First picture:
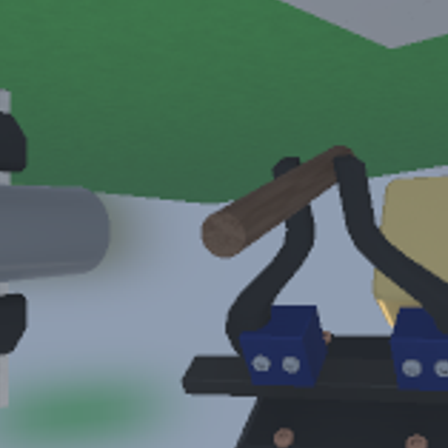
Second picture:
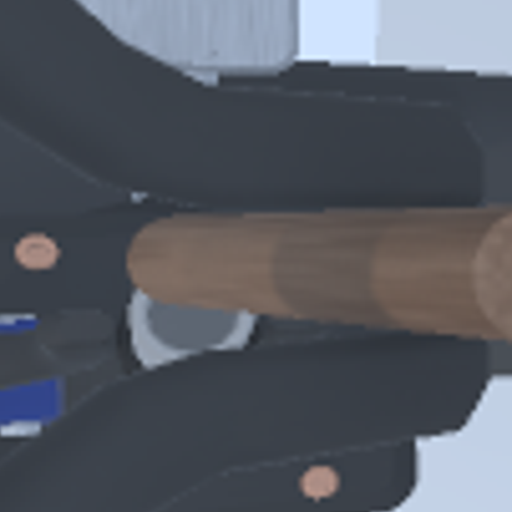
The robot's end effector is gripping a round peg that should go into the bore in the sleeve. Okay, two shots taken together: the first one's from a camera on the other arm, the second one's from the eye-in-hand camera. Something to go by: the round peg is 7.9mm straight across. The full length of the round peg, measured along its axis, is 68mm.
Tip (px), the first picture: x=222, y=235
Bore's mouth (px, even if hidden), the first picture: x=78, y=230
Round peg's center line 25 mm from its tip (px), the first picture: x=277, y=200
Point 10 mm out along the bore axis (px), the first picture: x=131, y=228
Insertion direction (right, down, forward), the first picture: [-0.39, 0.00, -0.92]
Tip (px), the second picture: x=180, y=260
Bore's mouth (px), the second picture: x=194, y=312
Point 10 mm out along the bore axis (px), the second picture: x=196, y=301
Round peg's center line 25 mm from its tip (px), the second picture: x=278, y=264
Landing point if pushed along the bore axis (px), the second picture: x=176, y=302
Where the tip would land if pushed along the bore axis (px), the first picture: x=85, y=242

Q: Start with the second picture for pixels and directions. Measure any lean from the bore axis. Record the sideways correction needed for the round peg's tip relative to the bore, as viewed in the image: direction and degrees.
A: Right, 15°

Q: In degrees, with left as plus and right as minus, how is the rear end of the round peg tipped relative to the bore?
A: -15°

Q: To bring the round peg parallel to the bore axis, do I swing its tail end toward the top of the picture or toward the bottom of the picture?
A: Up

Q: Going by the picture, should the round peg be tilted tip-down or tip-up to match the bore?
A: tip-down

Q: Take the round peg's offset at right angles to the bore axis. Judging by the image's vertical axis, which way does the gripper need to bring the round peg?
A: Down

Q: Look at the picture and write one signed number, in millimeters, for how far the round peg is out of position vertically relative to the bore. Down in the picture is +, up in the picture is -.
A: -1.0 mm

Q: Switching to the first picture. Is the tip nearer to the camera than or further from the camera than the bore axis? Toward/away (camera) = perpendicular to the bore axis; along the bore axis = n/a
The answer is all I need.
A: Nearer
